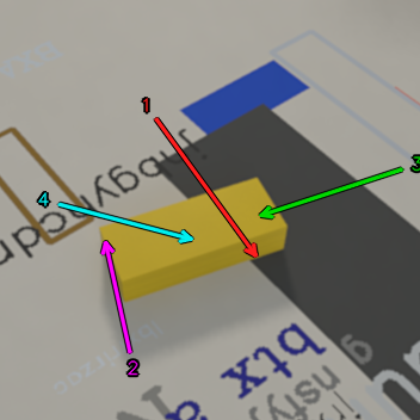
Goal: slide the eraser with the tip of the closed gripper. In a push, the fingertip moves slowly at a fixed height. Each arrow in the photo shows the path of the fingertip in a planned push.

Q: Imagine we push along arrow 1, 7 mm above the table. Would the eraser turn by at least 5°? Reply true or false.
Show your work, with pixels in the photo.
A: The push goes from (156, 119) to (255, 255).
In the photo, it goes mostly down.
The center of mass is at (193, 238).
The push's line passes right of the center of mass.
Pushing down, right of the center of mass, turns it clockwise.
Answer: true
